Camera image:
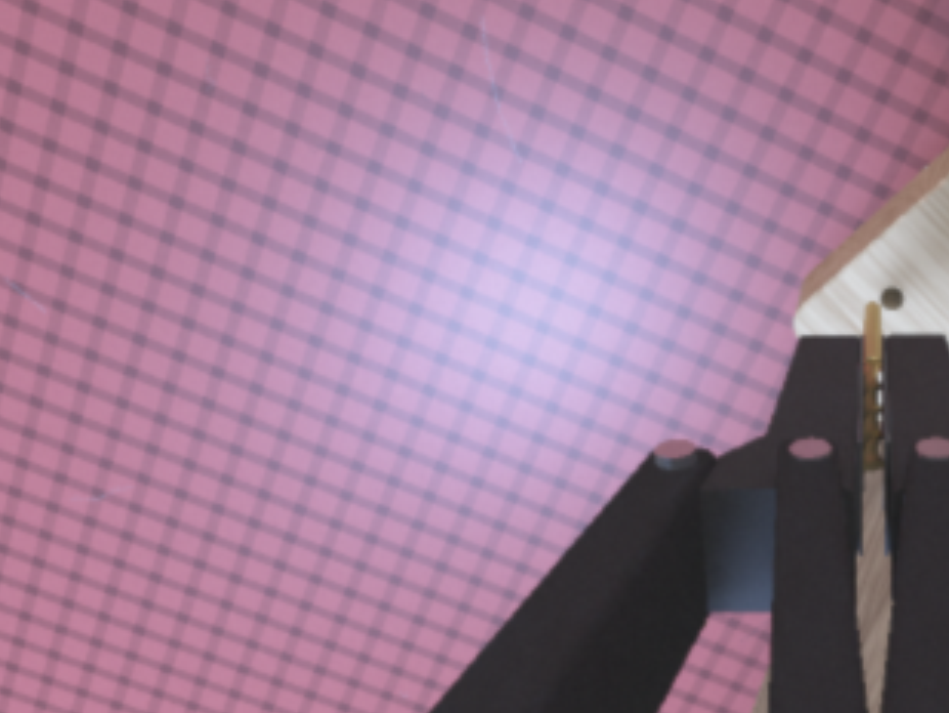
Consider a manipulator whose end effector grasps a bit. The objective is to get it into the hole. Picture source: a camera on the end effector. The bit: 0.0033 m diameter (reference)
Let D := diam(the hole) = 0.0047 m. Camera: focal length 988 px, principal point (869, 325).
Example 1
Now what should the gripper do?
Move the bit 4 mm right. Then push it straight in.
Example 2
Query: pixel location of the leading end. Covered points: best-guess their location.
(872, 309)
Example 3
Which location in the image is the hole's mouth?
(892, 299)
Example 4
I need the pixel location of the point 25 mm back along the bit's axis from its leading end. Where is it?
(872, 360)
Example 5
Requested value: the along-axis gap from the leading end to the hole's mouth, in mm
6 mm
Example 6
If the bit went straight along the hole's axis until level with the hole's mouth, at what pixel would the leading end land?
(872, 298)
